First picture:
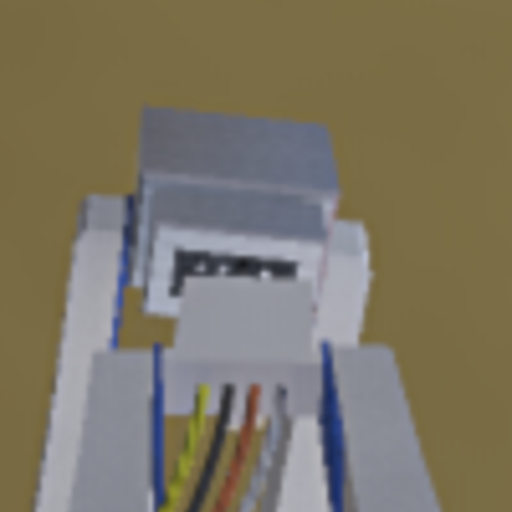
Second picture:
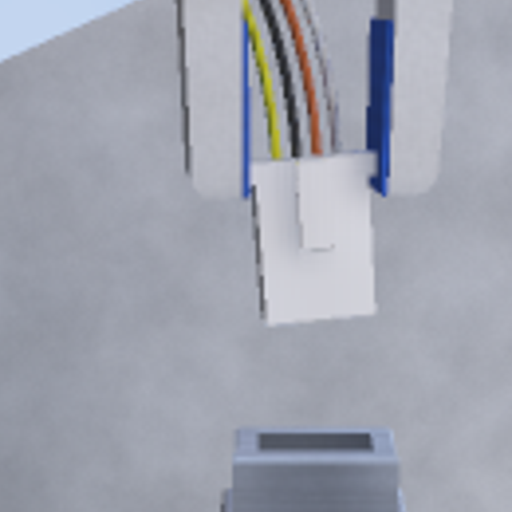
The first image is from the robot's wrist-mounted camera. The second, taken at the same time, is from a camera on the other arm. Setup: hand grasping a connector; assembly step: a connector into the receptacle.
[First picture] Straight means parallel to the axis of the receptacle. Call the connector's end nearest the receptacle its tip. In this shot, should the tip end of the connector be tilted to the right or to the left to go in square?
It should be tilted to the left.

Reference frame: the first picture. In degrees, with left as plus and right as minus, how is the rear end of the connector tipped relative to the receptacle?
+4°

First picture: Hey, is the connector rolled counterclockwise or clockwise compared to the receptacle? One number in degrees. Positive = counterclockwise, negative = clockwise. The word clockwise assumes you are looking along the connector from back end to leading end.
8

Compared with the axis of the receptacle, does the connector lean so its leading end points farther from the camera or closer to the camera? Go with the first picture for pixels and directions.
farther

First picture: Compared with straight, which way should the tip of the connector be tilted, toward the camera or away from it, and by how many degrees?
Toward the camera, 4°

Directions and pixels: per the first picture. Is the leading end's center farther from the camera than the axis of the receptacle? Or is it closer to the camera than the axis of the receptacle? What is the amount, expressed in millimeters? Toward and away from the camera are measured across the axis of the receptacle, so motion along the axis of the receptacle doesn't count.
4.4 mm closer

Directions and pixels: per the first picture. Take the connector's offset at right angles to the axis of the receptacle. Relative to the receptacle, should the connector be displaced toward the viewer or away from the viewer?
Away from the viewer

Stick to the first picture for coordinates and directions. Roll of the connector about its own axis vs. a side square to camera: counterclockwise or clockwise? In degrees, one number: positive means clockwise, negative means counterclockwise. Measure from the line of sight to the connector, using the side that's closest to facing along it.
-4
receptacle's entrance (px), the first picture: (233, 278)
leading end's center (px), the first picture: (248, 299)
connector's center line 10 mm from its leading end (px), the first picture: (244, 354)
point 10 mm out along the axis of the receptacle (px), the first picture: (237, 333)
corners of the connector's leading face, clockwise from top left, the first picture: (184, 275), (312, 277), (311, 323), (185, 321)
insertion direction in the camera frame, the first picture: [0.01, -0.50, 0.86]
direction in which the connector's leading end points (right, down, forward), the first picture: [0.08, -0.45, 0.89]
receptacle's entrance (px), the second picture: (314, 441)
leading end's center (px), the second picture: (318, 317)
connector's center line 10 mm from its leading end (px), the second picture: (311, 217)
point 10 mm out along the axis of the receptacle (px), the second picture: (316, 345)
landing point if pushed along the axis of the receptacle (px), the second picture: (316, 427)
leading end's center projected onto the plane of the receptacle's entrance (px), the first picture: (243, 236)
